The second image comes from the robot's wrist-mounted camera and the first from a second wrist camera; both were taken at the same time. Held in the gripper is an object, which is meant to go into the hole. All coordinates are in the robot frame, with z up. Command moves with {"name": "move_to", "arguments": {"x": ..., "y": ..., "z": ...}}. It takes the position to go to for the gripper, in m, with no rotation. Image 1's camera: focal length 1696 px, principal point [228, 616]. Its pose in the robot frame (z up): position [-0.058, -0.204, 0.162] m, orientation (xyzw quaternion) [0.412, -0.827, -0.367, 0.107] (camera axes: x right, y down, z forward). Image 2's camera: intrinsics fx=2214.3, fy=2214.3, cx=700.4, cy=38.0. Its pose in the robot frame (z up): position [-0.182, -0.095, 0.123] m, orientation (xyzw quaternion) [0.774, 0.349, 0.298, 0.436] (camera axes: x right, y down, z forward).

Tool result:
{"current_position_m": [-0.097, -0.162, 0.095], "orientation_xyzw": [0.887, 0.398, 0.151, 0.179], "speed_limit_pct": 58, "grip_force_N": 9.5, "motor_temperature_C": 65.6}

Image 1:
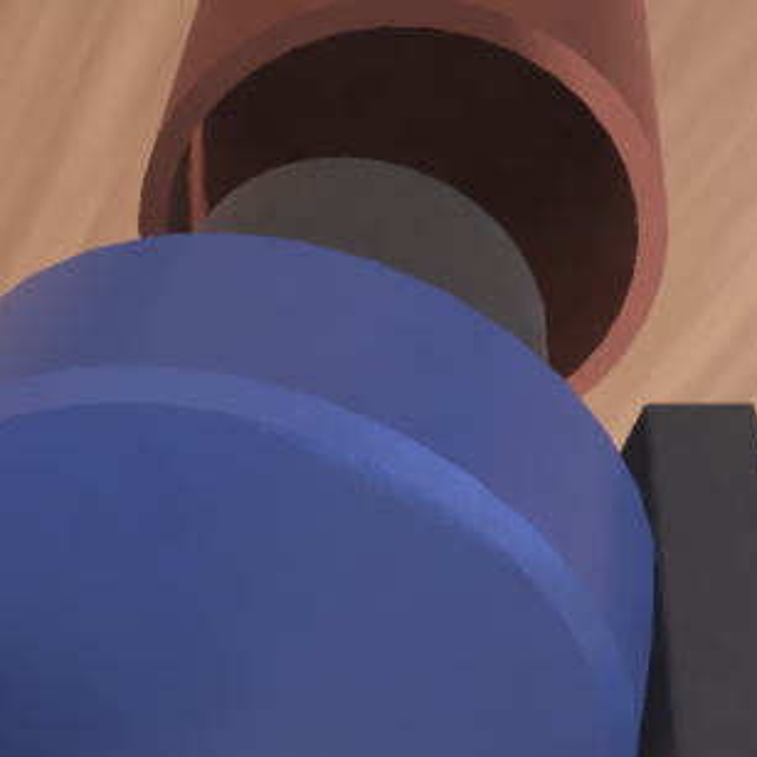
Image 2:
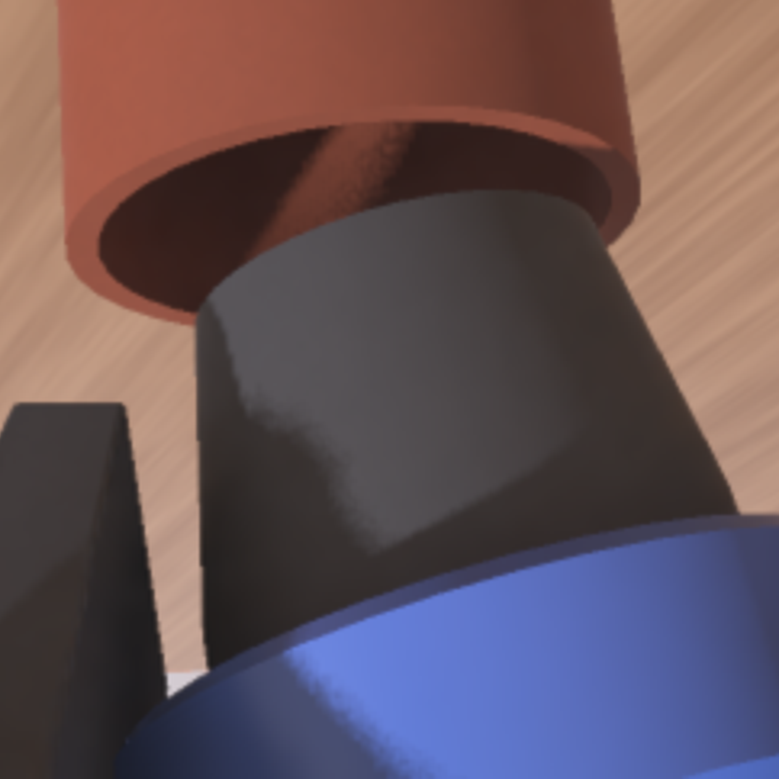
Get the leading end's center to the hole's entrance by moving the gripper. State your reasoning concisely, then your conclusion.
Now at [-0.097, -0.162, 0.095]
Move by [0.001, -0.003, -0.004]
x: -0.097 + 0.001 = -0.096
y: -0.162 - 0.003 = -0.165
z: 0.095 - 0.004 = 0.091
=> {"name": "move_to", "arguments": {"x": -0.096, "y": -0.165, "z": 0.091}}
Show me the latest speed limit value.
58%
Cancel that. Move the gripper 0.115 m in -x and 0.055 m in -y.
{"name": "move_to", "arguments": {"x": -0.212, "y": -0.217, "z": 0.095}}
